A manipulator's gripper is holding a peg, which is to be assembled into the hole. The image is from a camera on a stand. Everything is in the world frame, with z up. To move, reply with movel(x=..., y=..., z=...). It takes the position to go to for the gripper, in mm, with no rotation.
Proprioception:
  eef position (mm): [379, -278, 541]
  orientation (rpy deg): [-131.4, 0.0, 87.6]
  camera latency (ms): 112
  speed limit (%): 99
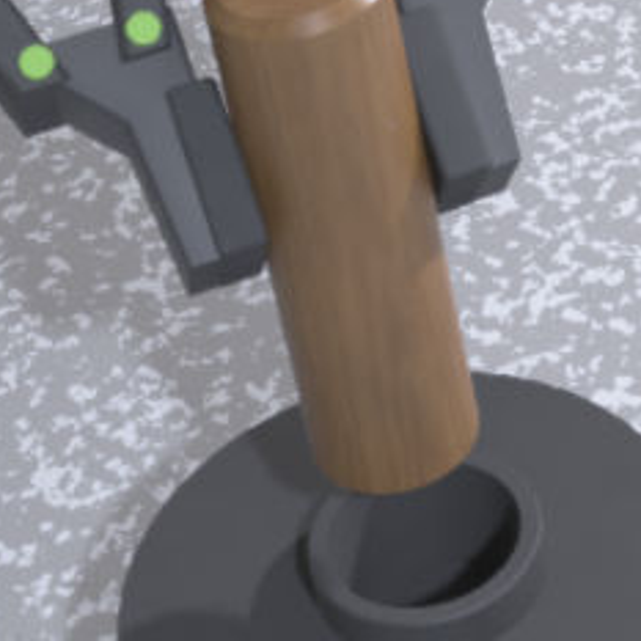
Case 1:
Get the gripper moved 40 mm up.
movel(x=379, y=-278, z=581)
